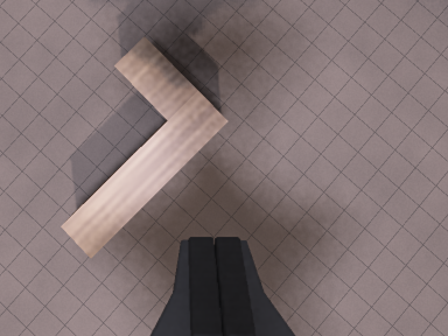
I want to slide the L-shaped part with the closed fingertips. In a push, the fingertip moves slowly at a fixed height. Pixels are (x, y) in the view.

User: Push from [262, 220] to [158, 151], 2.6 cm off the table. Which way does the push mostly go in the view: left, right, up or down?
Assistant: left

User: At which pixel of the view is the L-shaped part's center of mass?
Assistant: [150, 142]

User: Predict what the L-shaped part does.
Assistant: It slides along with almost no turn.
